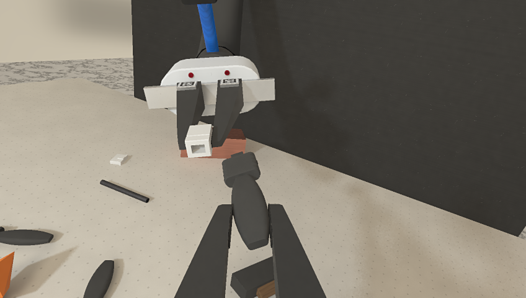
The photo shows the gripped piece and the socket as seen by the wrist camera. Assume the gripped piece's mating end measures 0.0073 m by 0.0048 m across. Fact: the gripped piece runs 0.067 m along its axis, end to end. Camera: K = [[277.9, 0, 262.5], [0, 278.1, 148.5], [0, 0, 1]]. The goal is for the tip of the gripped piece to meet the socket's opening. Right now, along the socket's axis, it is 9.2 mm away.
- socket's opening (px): [198, 149]
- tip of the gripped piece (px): [237, 156]
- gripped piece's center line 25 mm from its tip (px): [243, 181]
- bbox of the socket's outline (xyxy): [190, 144, 205, 153]
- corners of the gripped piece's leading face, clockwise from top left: [230, 154], [242, 151], [244, 157], [233, 161]
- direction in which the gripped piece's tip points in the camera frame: [-0.20, -0.49, 0.85]
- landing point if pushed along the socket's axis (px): [237, 148]
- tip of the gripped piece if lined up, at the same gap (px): [196, 156]
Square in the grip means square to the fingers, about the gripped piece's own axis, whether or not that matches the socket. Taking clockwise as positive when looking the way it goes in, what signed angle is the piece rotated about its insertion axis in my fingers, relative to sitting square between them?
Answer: -15°
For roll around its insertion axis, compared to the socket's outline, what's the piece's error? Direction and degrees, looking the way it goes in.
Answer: Counterclockwise 11°
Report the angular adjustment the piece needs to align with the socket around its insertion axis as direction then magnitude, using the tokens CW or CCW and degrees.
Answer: CW 11
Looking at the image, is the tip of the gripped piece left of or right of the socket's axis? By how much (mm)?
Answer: right, 23.9 mm
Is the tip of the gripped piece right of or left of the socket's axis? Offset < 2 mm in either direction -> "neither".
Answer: right
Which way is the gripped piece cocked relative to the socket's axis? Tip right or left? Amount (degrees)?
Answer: left, 6 degrees
